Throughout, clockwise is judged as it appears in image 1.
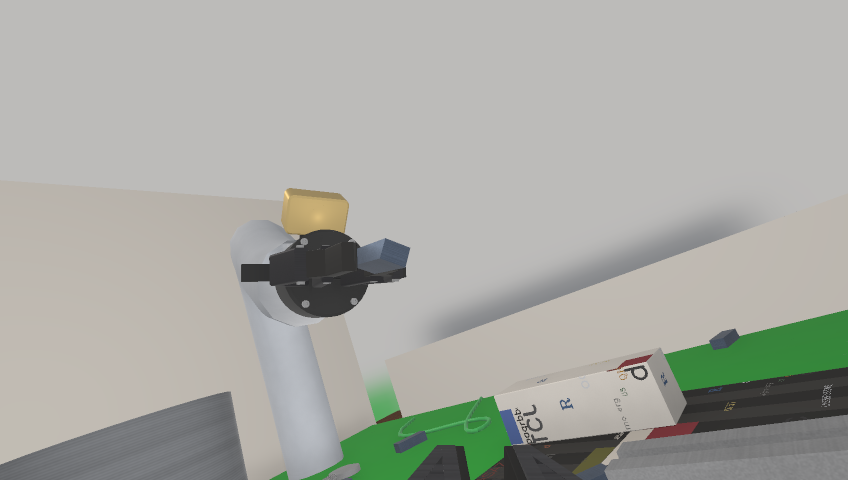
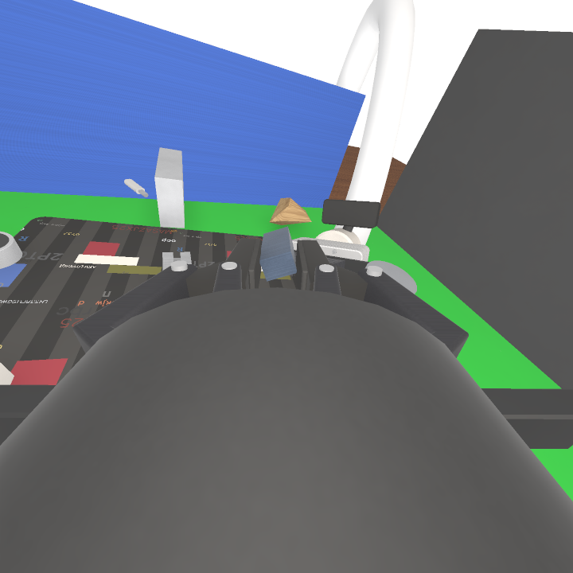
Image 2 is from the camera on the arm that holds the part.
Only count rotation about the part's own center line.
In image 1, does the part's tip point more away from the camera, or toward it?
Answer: Toward

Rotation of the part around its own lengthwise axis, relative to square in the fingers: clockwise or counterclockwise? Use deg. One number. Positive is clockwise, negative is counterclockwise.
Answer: 18.8
